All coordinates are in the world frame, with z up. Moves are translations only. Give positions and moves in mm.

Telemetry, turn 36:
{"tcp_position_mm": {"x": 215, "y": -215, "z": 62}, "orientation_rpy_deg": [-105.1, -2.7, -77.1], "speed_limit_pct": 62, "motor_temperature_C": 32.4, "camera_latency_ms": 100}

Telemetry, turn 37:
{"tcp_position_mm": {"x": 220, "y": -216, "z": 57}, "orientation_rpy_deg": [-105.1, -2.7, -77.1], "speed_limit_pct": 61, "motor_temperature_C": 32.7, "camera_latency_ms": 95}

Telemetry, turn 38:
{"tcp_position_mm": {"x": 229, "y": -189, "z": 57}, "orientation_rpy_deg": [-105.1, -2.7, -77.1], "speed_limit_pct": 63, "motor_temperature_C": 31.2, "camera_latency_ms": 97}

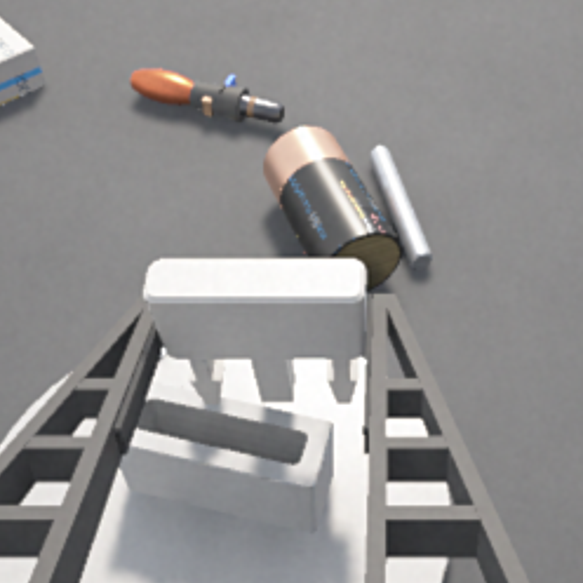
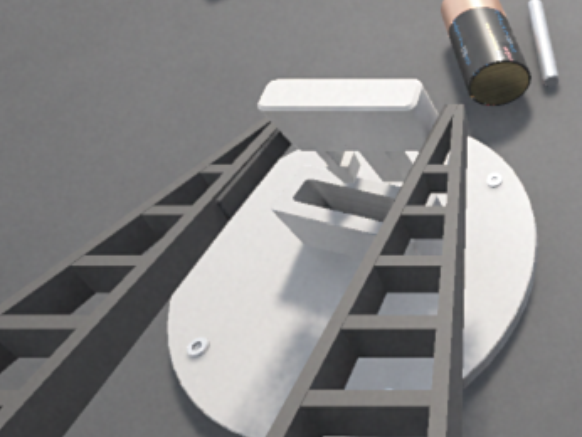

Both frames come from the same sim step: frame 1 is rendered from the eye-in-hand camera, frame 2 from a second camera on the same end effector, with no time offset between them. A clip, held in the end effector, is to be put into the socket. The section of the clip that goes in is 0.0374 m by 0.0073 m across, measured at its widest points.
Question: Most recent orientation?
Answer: [-105.1, -2.7, -77.1]
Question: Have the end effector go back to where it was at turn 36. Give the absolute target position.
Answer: {"x": 215, "y": -215, "z": 62}
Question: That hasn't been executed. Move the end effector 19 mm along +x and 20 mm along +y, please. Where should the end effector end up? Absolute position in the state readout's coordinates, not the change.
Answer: {"x": 248, "y": -169, "z": 57}
